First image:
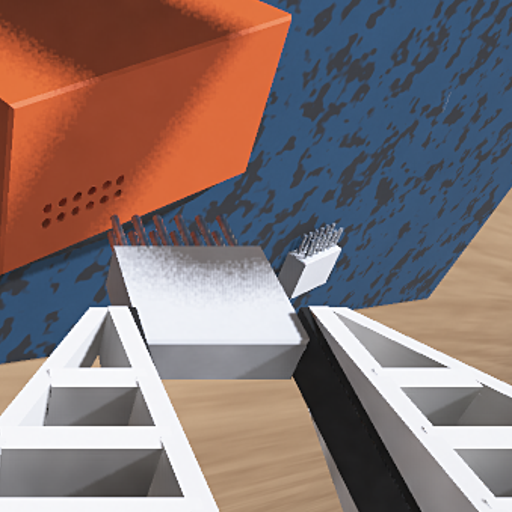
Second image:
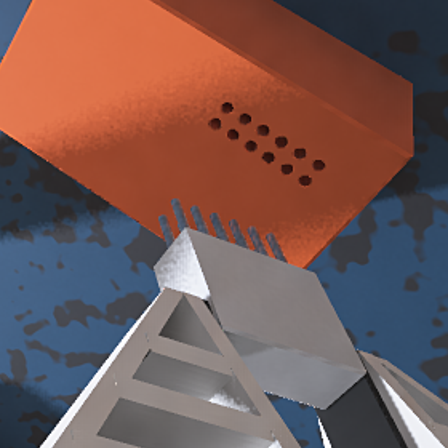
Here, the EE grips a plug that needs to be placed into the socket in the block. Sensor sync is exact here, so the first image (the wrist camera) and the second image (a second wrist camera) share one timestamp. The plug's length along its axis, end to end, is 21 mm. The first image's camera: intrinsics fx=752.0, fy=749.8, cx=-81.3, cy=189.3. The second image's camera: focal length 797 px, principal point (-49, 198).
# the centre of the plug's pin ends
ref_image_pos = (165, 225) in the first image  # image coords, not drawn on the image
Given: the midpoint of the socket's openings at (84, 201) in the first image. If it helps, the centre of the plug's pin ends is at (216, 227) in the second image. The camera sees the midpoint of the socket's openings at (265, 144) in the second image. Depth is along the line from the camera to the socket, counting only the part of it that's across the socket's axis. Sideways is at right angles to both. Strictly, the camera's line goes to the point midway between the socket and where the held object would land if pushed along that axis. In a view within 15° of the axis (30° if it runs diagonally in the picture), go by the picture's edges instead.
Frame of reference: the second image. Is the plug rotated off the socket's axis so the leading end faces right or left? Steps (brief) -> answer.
Leading end at (216, 227)
20 mm back along its center line: (273, 364)
If it were straight, that would be at (175, 318)
The difference has a component of 110.4 px right
At about 11.49 px/mm, that's 110.4 / 11.49 = 9.6 mm
Its tail end leans asin(9.6 / 20) = 29° that way, so its leading end points left
Final answer: left
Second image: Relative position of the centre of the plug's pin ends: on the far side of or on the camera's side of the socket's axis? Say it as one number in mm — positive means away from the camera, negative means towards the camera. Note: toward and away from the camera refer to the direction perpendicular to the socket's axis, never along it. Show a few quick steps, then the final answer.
The second image: leading end at (216, 227), socket at (265, 144)
The first image: leading end at (165, 225), socket at (84, 201)
Let g be the gap along the axis, d the offset away from the second image's camera, and s the offset to the right in the second image
s ≈ -1.3 mm
In the second image it looks 10.5 mm out along the axis: 0.36 g + 0.93 d + 0.02 s = 10.5
In the first image it looks 9.2 mm out along the axis: 0.82 g - 0.5 d - 0.28 s = 9.2
Solving: g = 14.3 mm, d = 5.8 mm
Final answer: 5.8
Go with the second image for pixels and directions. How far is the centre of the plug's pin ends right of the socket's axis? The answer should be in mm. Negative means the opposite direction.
-1.3
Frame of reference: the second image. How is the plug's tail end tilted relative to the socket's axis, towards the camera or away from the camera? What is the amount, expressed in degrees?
away, 7°
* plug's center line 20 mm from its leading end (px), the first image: (216, 355)
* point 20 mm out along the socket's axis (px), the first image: (191, 289)
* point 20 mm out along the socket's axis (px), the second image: (237, 210)
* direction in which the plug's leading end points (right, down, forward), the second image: [0.00, -0.61, 0.79]
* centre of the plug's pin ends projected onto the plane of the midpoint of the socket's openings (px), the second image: (238, 180)
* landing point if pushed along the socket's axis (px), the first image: (88, 167)
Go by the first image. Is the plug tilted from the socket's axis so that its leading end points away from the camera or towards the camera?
away
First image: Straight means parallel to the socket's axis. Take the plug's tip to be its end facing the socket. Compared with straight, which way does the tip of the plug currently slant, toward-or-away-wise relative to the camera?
Away from the camera
